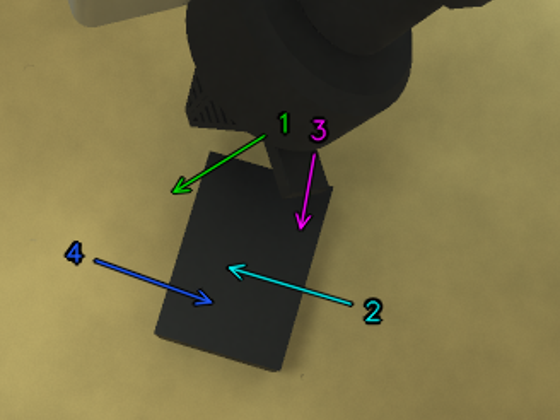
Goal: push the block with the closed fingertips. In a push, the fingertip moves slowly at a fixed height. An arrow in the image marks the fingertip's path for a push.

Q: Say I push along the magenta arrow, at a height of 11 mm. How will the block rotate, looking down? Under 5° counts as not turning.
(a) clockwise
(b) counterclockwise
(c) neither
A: a
